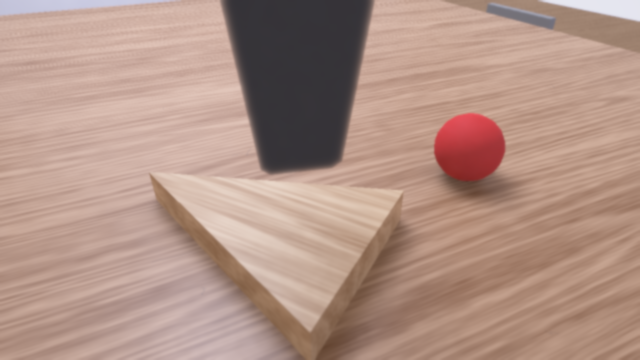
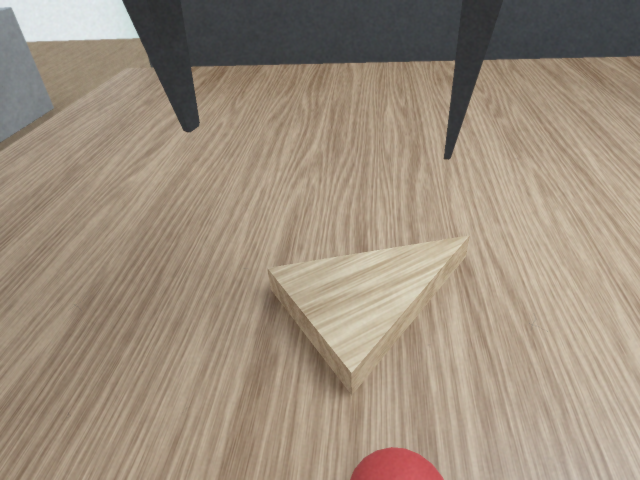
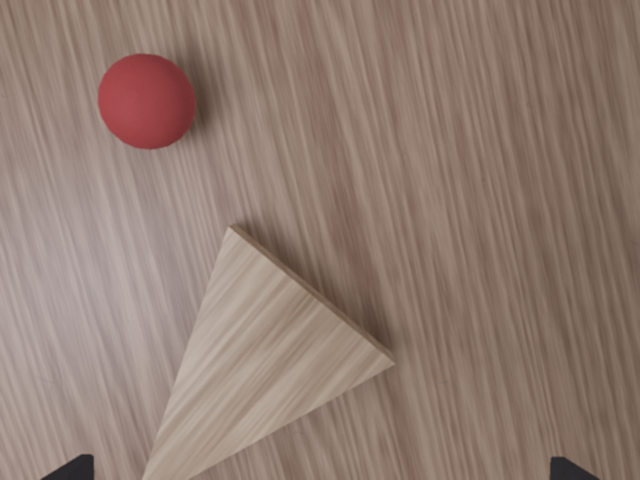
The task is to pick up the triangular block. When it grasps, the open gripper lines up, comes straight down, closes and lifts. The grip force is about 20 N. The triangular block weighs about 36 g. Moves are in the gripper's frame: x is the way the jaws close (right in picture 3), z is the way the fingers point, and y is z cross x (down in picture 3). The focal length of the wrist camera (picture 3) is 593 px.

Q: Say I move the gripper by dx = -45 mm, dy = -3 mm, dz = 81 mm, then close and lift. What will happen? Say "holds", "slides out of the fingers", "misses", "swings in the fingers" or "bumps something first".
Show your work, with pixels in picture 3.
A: Open fingertips: (55, 358) and (346, 360)
Their height above the table: 5 mm
Way in: a finger hits the triangular block at (352, 357).
Answer: bumps something first

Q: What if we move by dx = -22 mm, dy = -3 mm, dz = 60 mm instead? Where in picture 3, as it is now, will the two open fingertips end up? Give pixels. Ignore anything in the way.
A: (96, 377) and (418, 378)

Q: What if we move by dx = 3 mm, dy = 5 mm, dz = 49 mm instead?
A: (162, 413) and (500, 414)

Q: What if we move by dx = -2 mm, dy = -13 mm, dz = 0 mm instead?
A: (82, 418) and (541, 420)
